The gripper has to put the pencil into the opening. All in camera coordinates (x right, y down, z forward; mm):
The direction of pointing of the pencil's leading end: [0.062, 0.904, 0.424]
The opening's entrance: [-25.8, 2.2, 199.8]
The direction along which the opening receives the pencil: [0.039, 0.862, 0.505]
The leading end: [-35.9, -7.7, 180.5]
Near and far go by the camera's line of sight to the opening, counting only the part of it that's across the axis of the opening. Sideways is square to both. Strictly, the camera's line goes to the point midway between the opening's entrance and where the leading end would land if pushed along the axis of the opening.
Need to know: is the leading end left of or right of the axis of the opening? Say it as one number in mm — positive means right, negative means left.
-11.6

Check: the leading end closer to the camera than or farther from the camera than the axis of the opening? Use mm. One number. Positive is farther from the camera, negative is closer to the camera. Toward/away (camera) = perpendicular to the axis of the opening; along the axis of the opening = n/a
-9.4

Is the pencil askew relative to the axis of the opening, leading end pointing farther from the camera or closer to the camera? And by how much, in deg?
closer, 5 deg
